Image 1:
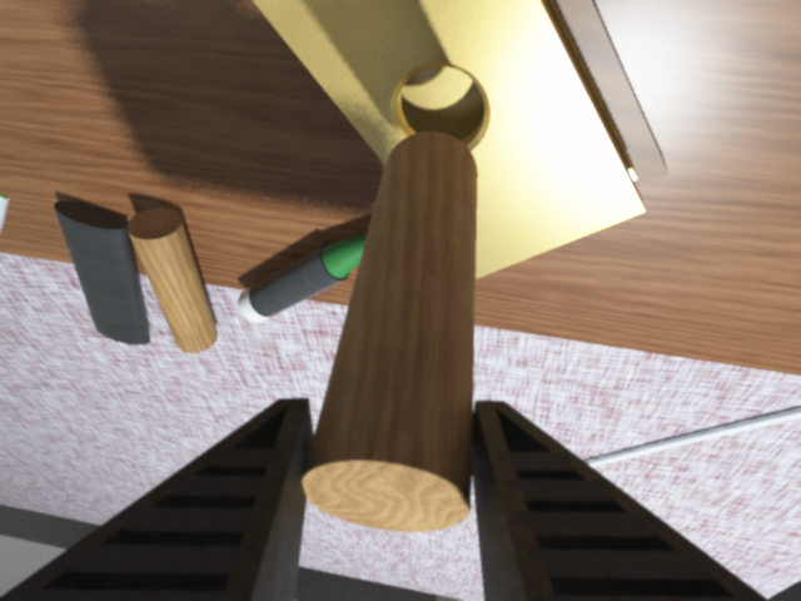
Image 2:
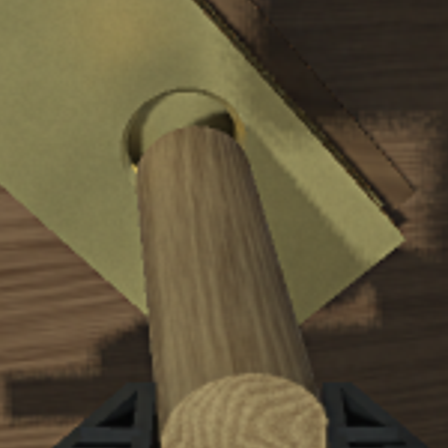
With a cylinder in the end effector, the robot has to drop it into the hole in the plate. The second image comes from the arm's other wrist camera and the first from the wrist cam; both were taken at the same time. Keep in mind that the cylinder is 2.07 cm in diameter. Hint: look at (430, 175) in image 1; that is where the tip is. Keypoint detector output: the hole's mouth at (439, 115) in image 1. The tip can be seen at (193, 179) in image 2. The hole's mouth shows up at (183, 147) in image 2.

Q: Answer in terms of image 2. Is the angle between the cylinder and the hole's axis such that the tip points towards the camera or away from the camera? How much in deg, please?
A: Away, 1°
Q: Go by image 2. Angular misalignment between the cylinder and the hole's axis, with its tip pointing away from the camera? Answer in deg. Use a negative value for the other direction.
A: +1
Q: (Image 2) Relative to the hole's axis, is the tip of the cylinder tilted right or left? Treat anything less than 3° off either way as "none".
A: Right
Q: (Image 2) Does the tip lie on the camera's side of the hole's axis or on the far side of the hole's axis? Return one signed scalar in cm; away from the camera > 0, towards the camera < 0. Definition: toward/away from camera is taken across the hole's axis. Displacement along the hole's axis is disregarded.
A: -0.39
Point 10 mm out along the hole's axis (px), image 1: (433, 134)
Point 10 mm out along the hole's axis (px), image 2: (191, 169)
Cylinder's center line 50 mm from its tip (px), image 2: (224, 337)
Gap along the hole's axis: 2.16 cm
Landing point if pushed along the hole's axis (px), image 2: (176, 131)
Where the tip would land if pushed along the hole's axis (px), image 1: (443, 129)
